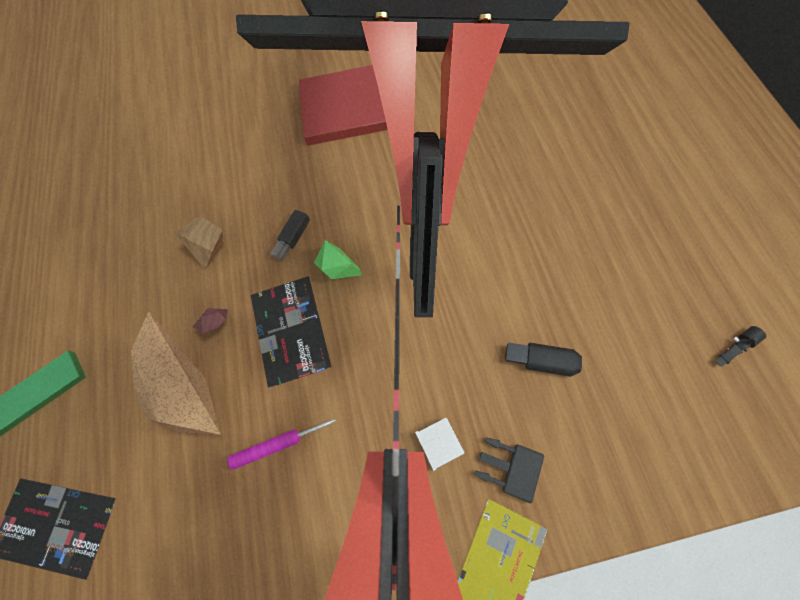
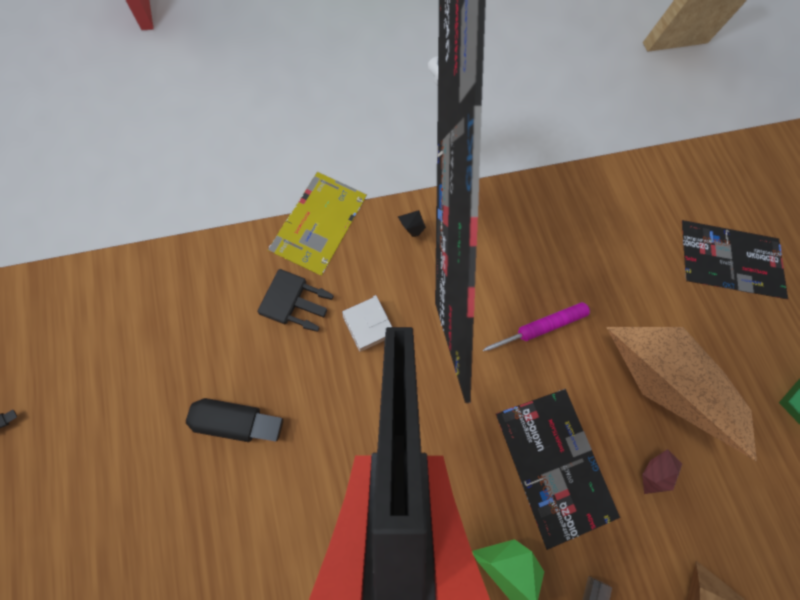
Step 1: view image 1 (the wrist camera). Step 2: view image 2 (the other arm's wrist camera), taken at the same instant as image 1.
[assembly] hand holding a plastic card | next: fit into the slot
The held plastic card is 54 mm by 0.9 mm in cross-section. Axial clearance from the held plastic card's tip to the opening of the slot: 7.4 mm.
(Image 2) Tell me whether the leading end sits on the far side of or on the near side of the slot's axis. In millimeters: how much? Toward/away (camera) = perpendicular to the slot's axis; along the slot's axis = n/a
10 mm to the far side
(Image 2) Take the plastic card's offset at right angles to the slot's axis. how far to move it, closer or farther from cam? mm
closer, 10 mm
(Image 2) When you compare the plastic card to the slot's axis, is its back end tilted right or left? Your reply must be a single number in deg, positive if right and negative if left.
-1.2
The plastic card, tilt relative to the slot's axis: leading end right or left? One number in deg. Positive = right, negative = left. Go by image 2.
1.2
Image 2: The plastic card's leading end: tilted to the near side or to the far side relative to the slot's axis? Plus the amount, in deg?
7.5° to the near side
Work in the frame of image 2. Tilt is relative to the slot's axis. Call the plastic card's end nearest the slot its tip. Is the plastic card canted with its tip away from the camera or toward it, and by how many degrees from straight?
Tip toward the camera, 7.5°
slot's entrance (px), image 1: [427, 245]
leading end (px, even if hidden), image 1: [397, 277]
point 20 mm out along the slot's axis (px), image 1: [429, 269]
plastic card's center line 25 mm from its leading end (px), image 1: [397, 323]
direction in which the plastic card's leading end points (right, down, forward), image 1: [0.00, -0.60, 0.80]
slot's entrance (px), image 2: [399, 394]
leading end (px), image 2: [447, 339]
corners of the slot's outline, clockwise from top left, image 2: [394, 330], [404, 330], [408, 516], [389, 516]
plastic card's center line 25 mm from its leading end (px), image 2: [450, 219]
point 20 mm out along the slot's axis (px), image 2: [399, 301]
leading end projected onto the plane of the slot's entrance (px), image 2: [446, 369]
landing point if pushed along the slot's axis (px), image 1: [398, 268]
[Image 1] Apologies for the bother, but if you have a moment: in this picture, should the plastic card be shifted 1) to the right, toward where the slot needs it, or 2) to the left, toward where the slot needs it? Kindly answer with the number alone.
1
